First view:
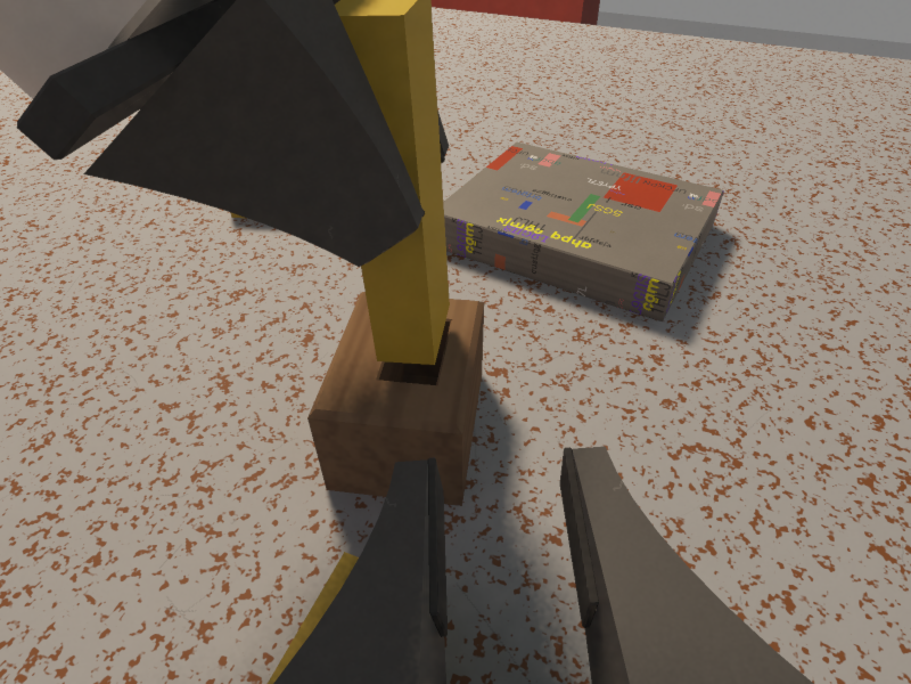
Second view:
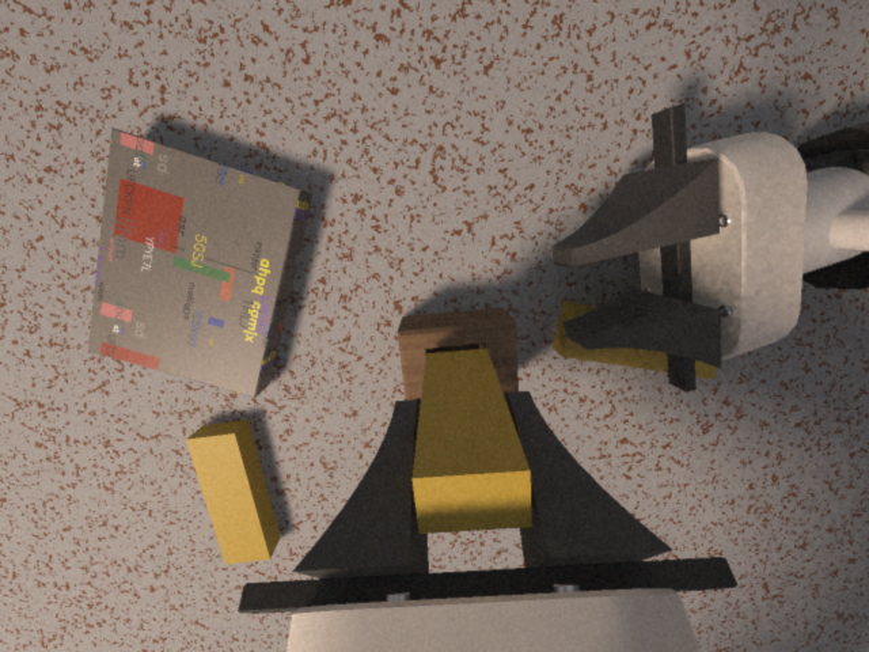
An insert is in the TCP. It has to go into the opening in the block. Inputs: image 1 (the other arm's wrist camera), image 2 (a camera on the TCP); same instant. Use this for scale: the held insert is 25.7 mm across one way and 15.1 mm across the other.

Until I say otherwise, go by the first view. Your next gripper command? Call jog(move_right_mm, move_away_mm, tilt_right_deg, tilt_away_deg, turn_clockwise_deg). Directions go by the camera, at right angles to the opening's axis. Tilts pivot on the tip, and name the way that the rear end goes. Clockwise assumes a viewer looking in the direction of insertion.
jog(0.0, 0.0, 2, -2, 0)

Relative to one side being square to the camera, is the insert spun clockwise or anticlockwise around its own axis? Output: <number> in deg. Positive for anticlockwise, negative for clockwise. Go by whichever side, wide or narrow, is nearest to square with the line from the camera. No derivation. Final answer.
-15
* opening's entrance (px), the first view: [416, 347]
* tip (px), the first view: [415, 331]
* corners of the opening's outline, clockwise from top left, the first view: [399, 315], [450, 320], [436, 384], [378, 378]
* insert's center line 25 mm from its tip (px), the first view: [406, 251]
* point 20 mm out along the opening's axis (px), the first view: [412, 290]
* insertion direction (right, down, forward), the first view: [0.01, 0.74, 0.67]
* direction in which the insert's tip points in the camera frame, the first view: [0.04, 0.77, 0.64]
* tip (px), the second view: [457, 367]
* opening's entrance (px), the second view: [456, 362]
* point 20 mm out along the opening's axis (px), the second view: [460, 379]
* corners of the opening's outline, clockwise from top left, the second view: [426, 349], [485, 343], [487, 376], [429, 381]
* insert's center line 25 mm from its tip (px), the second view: [460, 393]
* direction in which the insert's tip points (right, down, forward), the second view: [0.02, -0.27, 0.96]
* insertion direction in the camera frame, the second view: [-0.01, -0.23, 0.97]
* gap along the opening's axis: 6.1 mm
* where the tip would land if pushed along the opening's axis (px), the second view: [457, 362]
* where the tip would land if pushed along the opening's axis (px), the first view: [416, 347]
